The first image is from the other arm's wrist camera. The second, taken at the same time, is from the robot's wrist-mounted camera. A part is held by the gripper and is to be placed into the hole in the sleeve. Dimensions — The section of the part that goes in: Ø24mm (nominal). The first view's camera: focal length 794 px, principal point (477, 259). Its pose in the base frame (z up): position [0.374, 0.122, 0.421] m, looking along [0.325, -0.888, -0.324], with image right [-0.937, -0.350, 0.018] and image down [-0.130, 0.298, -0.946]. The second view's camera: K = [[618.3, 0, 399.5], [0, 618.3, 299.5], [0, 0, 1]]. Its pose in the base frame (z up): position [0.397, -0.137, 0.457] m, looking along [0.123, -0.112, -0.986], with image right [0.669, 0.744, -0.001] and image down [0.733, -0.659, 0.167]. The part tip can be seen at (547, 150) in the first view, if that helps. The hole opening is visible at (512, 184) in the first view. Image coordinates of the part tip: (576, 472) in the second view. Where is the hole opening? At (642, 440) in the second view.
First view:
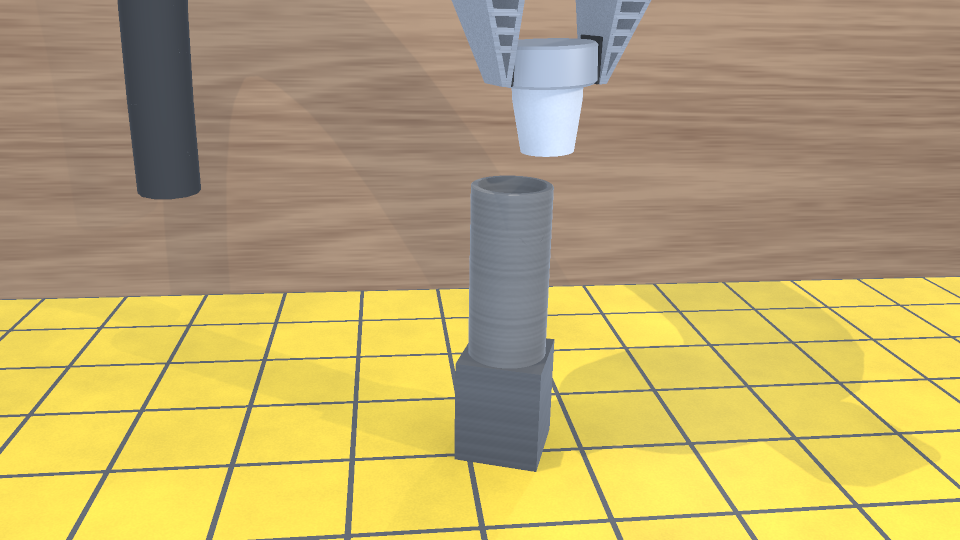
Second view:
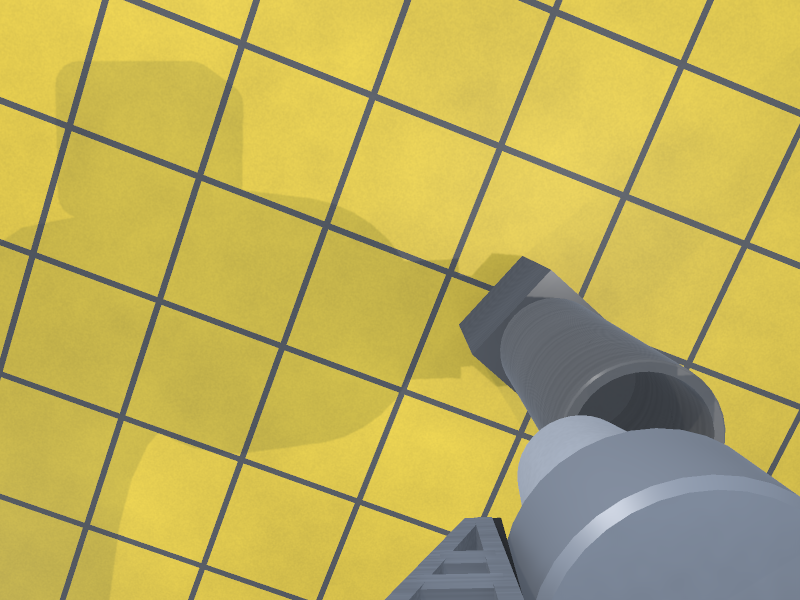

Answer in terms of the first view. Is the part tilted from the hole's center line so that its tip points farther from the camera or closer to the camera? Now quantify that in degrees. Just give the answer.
Farther, 1.3°
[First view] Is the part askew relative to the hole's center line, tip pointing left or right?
Right
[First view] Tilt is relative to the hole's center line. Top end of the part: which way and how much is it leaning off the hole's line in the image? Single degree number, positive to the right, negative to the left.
-2.5°
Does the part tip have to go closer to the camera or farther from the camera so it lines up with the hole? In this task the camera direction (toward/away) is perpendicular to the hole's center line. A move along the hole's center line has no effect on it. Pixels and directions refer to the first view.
Closer
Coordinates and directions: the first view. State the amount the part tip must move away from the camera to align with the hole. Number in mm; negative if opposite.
-8.2
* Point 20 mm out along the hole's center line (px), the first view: (514, 126)
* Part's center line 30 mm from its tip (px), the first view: (547, 63)
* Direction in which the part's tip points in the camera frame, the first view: [0.03, 0.94, 0.34]
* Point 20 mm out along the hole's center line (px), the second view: (697, 497)
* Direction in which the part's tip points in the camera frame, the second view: [-0.05, -0.17, 0.98]
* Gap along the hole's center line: 10.6 mm
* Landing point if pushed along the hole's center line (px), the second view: (559, 445)
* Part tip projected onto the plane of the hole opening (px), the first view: (545, 180)
